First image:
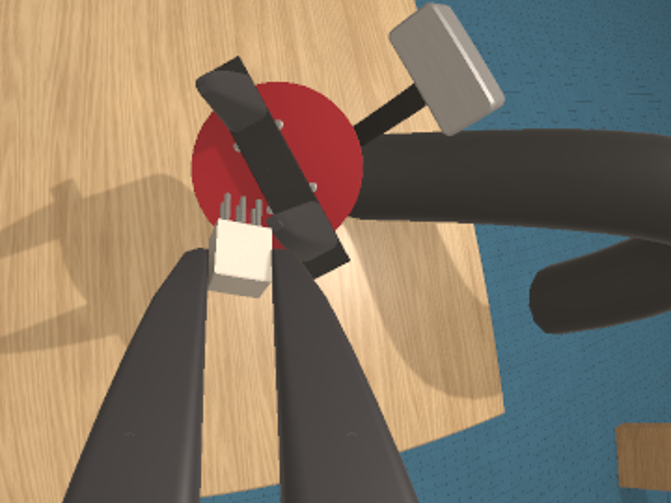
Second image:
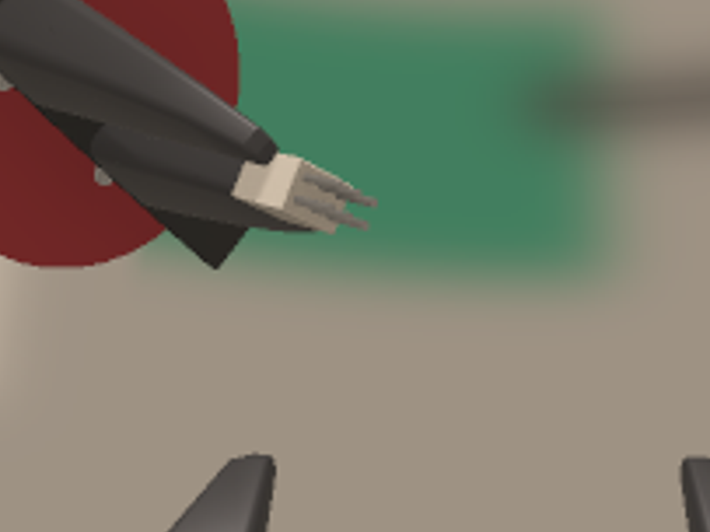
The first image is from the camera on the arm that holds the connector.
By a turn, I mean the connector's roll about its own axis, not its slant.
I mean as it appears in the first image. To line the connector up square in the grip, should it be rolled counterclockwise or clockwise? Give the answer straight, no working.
counterclockwise
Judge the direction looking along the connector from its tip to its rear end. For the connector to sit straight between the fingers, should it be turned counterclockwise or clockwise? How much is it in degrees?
clockwise, 16°
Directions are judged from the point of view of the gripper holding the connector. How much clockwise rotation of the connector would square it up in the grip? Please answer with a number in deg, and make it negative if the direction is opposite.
-16
